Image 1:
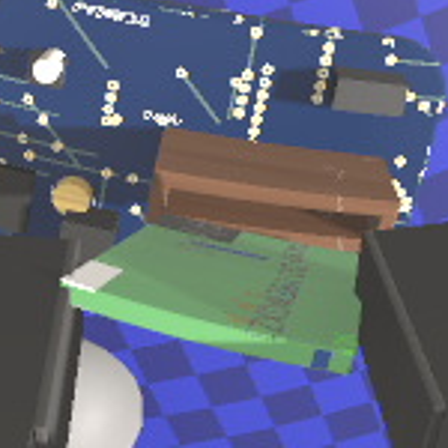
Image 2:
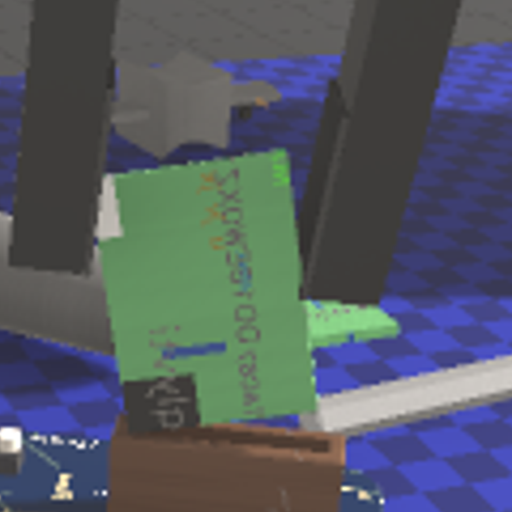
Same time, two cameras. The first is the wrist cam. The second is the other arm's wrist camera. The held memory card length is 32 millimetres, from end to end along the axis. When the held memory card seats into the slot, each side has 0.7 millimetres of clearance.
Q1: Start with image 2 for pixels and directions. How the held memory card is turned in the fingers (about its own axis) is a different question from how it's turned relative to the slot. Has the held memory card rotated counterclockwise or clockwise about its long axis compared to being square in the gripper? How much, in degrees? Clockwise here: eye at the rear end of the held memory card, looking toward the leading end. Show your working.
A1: Across its leading end, its midline runs from [129, 433] to [318, 410]
Square in the fingers, that would run from [129, 437] to [316, 406]
So it's rolled about 12° clockwise
Answer: clockwise, 12°
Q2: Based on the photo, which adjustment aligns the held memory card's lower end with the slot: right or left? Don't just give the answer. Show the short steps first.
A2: Leading end at [223, 421], slot at [229, 435]
Gap along the axis ≈ 3.1 mm
Pushed straight in, it lands at [221, 442]
Its miss has a component of 7.4 px left
Scale that way ≈ 7.85 px/mm
Offset = 7.4 / 7.85 = 0.9 mm
Answer: right
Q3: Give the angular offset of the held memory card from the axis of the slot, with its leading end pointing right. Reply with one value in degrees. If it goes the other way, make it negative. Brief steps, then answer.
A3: Leading end at [223, 421]
30 mm back along its center line: [189, 181]
If it were straight, that would be at [242, 193]
The difference has a component of 55.9 px left
At about 8.5 px/mm, that's 55.9 / 8.5 = 6.6 mm
Its rear end leans asin(6.6 / 30) = 13° that way, so its leading end points right
Answer: +13
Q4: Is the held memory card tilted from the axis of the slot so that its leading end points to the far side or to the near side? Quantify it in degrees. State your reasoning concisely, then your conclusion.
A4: If it were straight, the held memory card would be seen about 62° from end-on
It's seen about 78° from end-on
Its rear end leans 78 - 62 = 16° to the far side, so its leading end points to the near side
Answer: near side, 16°
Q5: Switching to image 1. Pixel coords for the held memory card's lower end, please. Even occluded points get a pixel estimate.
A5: [262, 243]
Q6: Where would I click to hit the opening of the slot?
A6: [272, 217]
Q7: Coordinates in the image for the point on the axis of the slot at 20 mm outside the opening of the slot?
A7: [279, 313]
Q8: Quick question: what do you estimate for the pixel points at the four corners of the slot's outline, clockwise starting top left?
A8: [168, 188], [380, 216], [373, 241], [163, 213]
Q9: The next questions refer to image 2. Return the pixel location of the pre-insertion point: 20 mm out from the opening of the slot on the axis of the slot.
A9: [242, 291]
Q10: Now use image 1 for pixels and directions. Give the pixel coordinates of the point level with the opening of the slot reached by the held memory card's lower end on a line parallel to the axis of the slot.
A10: [262, 231]
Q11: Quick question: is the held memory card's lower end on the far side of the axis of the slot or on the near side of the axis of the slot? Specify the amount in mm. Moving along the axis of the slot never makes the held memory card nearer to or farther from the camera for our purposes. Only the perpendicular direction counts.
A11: far side, 1.8 mm
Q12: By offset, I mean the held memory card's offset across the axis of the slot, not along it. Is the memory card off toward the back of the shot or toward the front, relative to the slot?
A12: Toward the back
